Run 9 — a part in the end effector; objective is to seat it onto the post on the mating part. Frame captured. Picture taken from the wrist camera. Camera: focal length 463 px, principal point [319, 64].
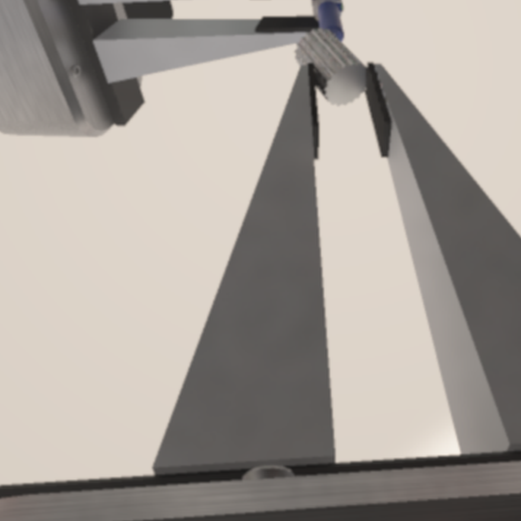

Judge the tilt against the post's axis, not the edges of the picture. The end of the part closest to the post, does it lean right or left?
It leans left.
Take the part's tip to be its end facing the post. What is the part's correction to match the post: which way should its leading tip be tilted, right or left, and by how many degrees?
Right, 22.3 degrees
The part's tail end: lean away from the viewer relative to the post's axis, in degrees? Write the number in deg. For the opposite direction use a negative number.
8.8
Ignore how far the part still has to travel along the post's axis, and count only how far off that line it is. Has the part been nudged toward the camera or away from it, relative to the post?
Away from it
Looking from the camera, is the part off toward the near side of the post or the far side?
Far side
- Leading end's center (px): [315, 48]
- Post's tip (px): [333, 37]
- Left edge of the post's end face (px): [324, 38]
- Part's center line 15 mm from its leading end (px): [336, 72]
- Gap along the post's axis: 3 mm
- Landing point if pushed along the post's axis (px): [315, 43]
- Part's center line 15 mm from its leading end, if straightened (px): [317, 71]
